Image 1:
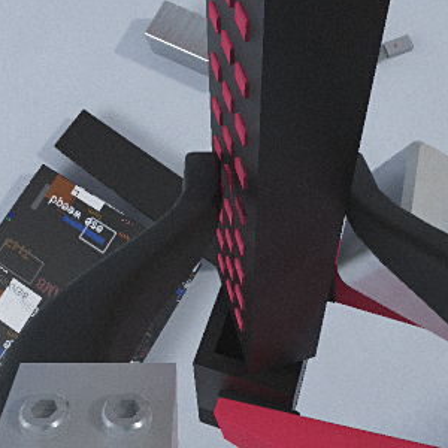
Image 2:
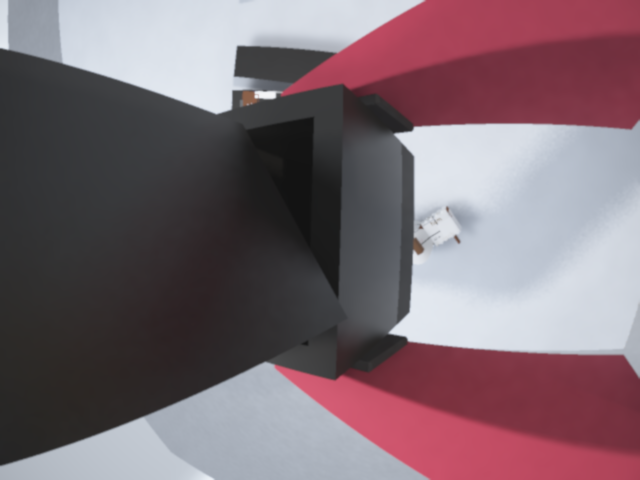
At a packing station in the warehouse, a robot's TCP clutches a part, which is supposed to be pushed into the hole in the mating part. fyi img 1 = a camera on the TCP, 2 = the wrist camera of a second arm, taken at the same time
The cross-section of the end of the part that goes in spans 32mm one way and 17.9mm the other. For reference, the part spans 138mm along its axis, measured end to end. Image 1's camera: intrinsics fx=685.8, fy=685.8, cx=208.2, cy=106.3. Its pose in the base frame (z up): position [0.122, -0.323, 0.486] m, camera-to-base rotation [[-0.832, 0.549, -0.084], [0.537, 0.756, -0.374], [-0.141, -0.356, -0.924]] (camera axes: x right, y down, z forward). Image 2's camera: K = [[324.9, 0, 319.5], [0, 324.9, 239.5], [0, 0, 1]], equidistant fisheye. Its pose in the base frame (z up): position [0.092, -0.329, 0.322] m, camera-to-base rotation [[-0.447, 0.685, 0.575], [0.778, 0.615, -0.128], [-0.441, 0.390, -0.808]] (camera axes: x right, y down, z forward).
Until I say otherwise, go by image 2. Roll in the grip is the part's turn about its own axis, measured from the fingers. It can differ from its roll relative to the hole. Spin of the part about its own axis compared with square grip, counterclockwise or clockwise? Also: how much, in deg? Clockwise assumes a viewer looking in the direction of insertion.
Counterclockwise, 15.1°

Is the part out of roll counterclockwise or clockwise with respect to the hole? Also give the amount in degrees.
Counterclockwise, 34.2°

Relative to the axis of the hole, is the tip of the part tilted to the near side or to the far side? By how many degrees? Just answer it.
0.0°
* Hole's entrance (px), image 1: (264, 308)
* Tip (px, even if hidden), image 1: (263, 312)
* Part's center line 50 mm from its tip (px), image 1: (270, 209)
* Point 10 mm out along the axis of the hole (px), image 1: (265, 291)
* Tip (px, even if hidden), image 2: (249, 244)
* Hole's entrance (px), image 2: (257, 230)
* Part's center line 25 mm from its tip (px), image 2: (83, 250)
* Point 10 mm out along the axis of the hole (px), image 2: (209, 229)
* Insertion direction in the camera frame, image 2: [0.48, -0.01, 0.88]
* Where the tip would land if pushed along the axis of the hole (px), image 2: (258, 244)
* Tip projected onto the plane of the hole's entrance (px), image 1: (263, 315)
